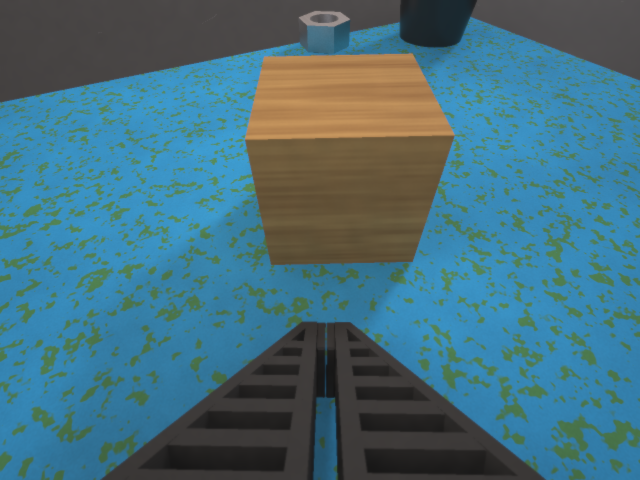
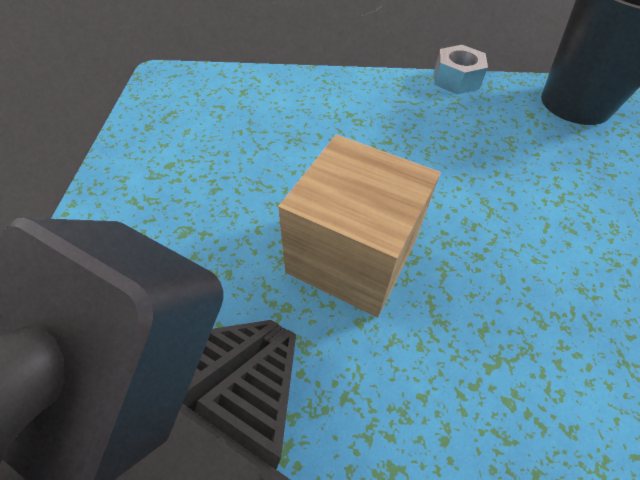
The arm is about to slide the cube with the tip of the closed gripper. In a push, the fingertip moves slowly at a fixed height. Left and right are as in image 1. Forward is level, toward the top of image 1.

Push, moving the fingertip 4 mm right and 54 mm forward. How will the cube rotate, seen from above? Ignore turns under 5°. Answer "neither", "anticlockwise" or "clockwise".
neither

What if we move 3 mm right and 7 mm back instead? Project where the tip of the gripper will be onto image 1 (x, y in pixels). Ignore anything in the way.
(336, 367)

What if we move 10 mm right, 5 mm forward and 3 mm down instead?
(355, 332)

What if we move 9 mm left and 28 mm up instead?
(288, 296)

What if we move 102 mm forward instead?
(323, 151)

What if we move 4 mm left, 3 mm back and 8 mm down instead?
(314, 362)
